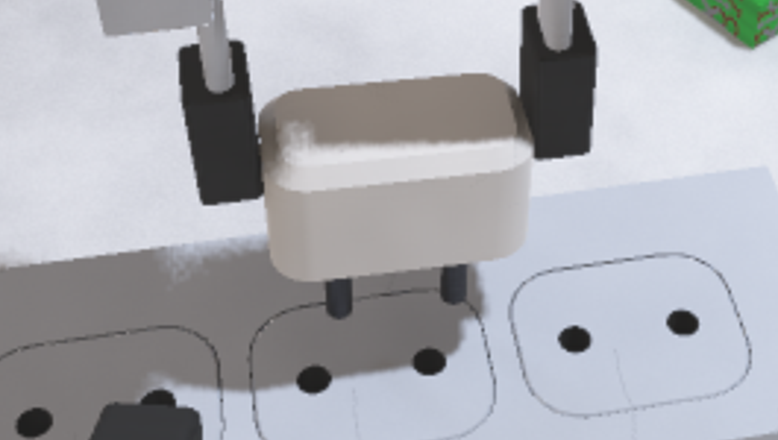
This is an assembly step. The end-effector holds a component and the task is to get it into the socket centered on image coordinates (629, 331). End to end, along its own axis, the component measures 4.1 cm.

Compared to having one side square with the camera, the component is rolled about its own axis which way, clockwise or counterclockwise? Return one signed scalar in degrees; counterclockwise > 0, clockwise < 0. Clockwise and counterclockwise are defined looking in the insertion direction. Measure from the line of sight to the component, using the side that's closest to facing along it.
8
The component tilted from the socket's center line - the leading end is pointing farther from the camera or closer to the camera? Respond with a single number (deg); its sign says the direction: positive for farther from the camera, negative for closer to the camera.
-4
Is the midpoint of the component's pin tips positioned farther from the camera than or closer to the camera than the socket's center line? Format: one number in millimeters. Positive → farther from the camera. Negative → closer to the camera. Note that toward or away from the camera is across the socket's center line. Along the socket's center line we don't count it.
-0.6
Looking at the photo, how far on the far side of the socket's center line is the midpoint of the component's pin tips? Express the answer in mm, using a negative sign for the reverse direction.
-0.6
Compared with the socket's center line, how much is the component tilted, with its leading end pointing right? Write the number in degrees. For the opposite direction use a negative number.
-1
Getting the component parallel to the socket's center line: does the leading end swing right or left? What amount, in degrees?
1° right
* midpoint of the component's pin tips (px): x=397, y=304
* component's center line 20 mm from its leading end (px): x=396, y=218
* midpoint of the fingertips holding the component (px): x=395, y=152
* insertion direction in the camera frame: [-0.05, 0.72, 0.69]
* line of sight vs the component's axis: 42°
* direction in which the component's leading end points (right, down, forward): [-0.07, 0.77, 0.64]
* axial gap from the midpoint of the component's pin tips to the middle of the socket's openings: 6.4 mm
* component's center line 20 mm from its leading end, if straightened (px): x=393, y=224
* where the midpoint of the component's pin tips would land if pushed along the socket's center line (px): x=398, y=327
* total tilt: 4°
